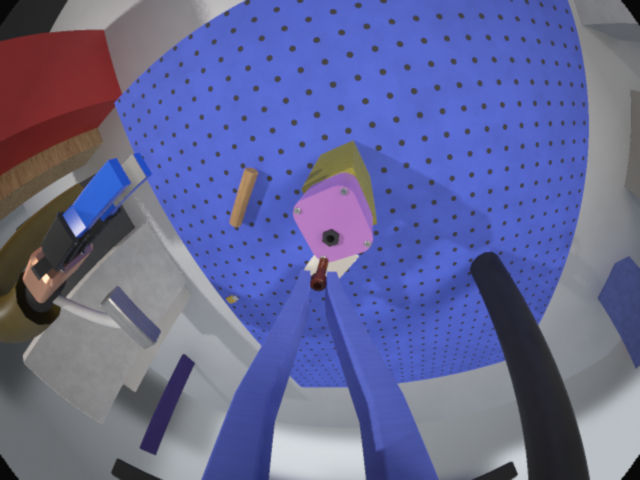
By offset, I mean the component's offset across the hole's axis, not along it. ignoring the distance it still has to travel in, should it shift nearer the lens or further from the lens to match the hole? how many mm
nearer the lens, 2 mm
